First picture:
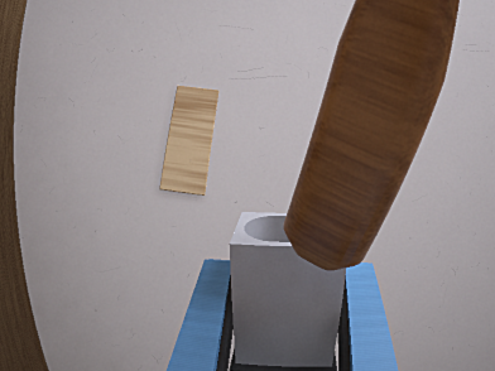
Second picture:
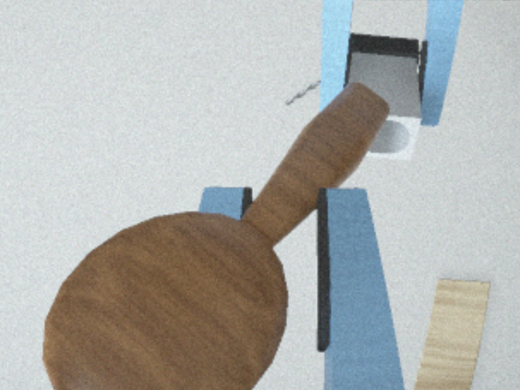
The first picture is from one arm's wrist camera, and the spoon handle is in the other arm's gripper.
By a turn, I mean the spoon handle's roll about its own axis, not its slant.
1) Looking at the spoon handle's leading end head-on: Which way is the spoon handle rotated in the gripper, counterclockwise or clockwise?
Counterclockwise

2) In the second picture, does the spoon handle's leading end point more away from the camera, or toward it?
Away

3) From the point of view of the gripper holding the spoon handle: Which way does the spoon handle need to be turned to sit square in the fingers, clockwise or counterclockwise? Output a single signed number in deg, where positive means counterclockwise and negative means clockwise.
32

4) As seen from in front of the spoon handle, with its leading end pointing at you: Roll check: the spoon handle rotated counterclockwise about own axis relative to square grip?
Yes
